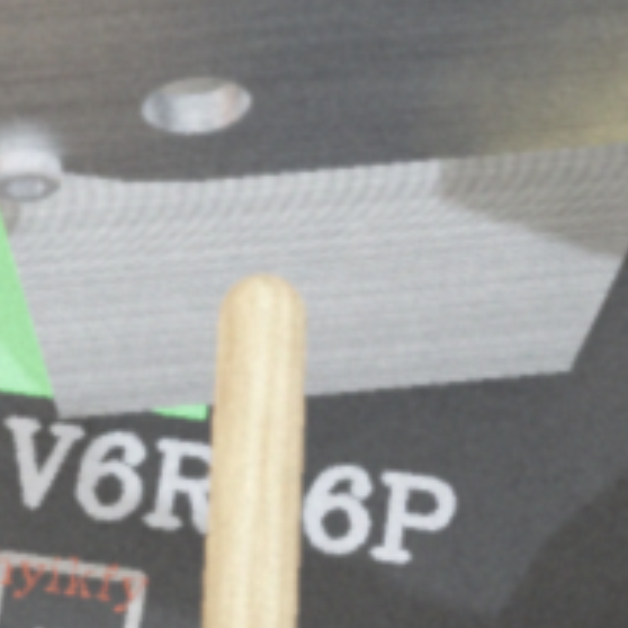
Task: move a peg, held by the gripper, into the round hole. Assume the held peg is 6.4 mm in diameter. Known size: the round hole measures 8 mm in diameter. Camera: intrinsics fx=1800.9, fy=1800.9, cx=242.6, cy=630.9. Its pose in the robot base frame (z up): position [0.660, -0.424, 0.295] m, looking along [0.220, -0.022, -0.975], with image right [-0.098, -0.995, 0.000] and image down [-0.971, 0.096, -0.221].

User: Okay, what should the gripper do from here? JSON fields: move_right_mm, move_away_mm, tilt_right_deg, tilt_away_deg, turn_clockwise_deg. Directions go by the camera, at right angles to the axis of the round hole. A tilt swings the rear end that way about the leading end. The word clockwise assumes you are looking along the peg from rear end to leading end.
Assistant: {"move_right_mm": -3.7, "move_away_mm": 1.2, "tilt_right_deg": 8, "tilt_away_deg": 8, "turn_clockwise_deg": 0}
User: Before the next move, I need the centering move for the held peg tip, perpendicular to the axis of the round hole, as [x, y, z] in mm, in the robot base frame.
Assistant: [0.0, 3.6, -1.4]
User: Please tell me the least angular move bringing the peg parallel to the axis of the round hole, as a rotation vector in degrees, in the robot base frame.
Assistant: [0, -7, 8]
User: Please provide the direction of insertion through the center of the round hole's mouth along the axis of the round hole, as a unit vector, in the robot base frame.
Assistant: [1.00, 0.00, 0.00]
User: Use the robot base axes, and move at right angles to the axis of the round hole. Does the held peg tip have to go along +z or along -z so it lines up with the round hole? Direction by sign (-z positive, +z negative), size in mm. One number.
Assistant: 1
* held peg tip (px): [264, 281]
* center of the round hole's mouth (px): [196, 106]
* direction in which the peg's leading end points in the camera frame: [0.04, -0.94, 0.34]
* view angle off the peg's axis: 59 degrees
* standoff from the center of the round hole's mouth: 15 mm
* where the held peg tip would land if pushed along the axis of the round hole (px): [243, 92]
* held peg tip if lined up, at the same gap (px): [215, 293]
